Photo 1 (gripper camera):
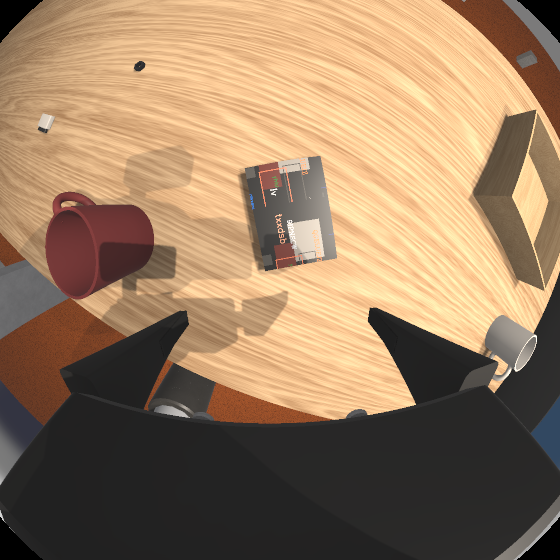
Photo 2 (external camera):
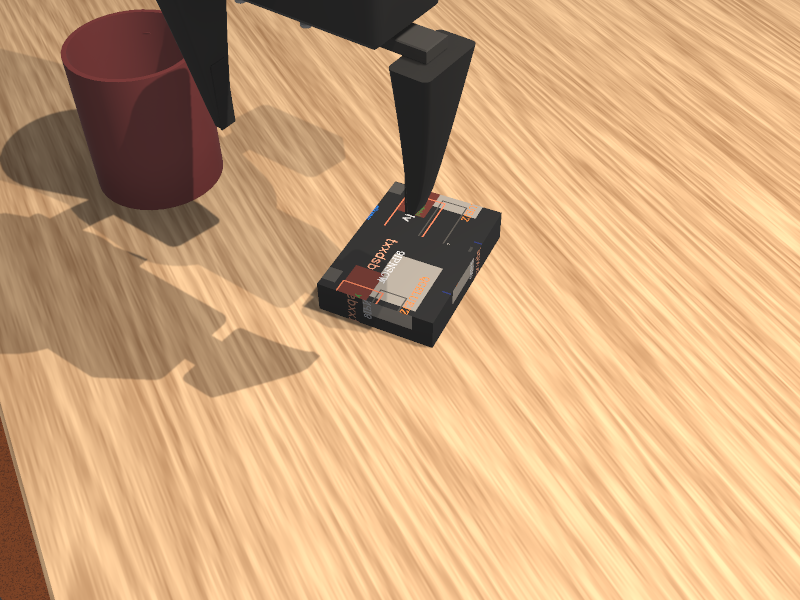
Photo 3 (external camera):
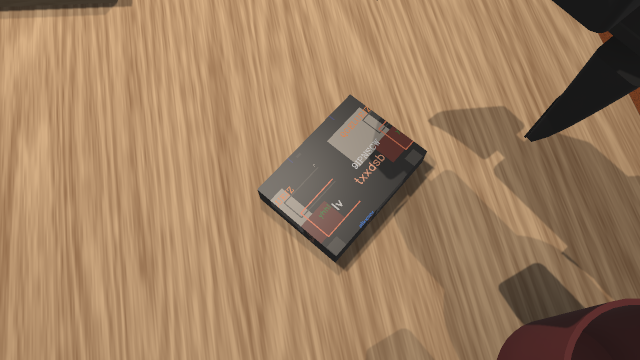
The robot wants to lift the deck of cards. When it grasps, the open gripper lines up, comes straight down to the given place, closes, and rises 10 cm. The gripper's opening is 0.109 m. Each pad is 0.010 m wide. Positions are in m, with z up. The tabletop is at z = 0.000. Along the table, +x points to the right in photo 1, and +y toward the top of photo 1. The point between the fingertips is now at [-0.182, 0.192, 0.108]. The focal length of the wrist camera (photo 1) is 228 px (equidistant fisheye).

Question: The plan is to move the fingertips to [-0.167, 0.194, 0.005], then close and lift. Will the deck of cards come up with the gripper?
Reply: No.

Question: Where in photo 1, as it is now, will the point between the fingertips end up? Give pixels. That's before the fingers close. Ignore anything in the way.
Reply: [292, 270]

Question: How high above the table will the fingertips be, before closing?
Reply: 0.005 m

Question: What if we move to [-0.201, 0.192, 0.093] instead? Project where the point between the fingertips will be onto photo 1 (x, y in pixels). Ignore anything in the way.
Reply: [248, 307]

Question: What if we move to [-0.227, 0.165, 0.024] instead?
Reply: [230, 304]
